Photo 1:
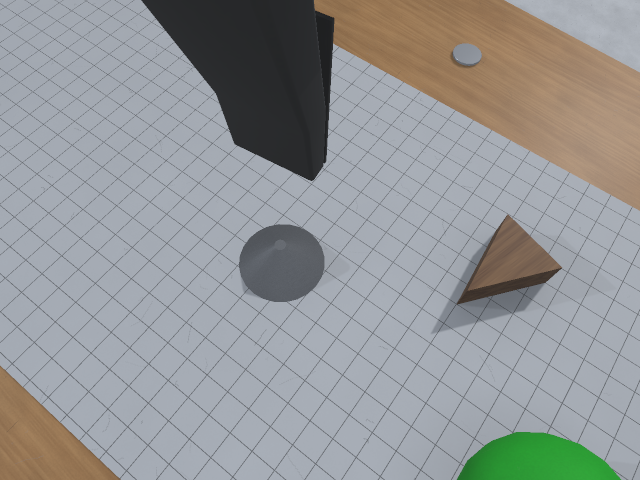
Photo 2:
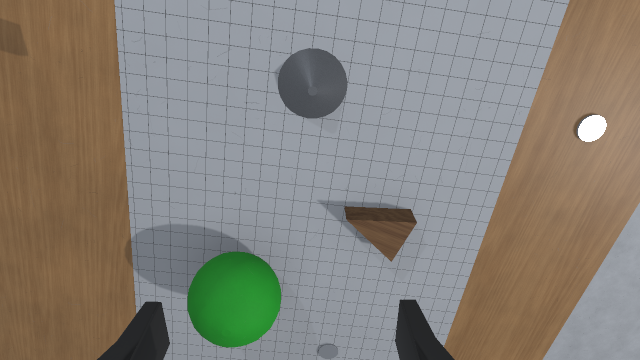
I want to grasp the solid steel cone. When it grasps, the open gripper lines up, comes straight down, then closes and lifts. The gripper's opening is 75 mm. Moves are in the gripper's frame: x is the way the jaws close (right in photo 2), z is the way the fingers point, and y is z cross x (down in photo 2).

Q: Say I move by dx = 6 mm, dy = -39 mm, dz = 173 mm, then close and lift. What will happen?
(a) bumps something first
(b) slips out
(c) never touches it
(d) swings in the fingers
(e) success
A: b

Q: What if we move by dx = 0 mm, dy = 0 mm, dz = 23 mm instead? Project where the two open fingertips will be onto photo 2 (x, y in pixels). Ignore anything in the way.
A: [186, 278] and [385, 276]

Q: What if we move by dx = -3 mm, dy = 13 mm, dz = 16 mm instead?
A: [177, 317] and [377, 315]

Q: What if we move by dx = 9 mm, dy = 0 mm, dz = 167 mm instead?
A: [257, 147] and [362, 147]

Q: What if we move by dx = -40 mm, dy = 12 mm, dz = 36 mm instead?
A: [102, 281] and [282, 279]

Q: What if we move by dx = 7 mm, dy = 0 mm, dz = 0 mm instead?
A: [187, 322] and [418, 320]
